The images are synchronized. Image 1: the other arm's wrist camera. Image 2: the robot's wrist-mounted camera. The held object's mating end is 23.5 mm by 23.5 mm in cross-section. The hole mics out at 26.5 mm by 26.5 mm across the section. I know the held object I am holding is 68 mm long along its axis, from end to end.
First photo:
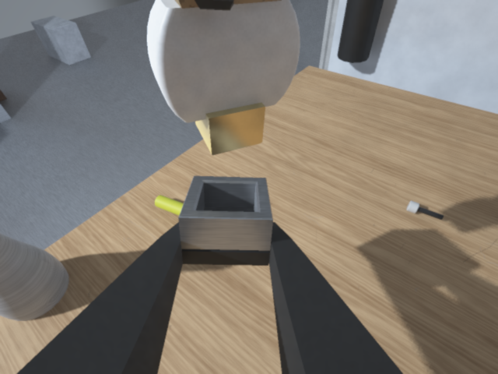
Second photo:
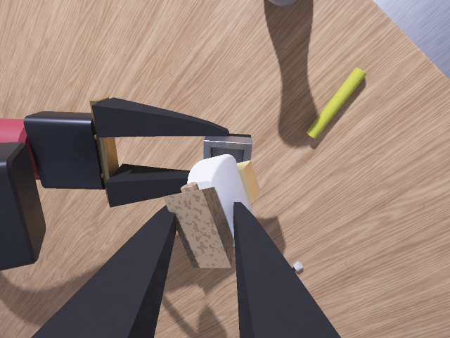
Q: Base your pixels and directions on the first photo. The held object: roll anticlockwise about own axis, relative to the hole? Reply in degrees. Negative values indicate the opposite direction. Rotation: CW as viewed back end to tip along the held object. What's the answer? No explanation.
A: 23
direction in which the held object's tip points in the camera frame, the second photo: [0.37, -0.35, 0.86]
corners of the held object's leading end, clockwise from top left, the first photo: (197, 126), (241, 117), (260, 143), (212, 155)
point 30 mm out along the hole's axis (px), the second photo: (225, 181)
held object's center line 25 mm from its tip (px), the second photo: (228, 193)
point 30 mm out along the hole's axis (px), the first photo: (228, 131)
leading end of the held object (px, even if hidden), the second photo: (241, 178)
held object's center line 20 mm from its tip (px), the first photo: (227, 94)
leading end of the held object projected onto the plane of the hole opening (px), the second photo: (240, 164)
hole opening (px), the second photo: (226, 164)
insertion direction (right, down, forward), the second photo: [0.04, -0.41, 0.91]
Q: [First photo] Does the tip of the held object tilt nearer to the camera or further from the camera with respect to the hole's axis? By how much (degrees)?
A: 19° further
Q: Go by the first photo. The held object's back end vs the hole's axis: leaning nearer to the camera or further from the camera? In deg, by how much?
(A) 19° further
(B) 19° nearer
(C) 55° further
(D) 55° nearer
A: B
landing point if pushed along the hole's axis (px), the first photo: (227, 183)
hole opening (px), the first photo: (228, 194)
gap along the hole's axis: 2.51 cm
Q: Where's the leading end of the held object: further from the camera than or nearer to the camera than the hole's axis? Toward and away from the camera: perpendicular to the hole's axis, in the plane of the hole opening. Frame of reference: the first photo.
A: further
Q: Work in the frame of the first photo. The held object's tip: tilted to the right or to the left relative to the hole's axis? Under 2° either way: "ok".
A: ok
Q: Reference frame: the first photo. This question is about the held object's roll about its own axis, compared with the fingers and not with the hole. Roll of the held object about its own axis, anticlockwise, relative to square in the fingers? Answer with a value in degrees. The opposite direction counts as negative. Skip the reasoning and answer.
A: 23
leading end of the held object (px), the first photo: (228, 134)
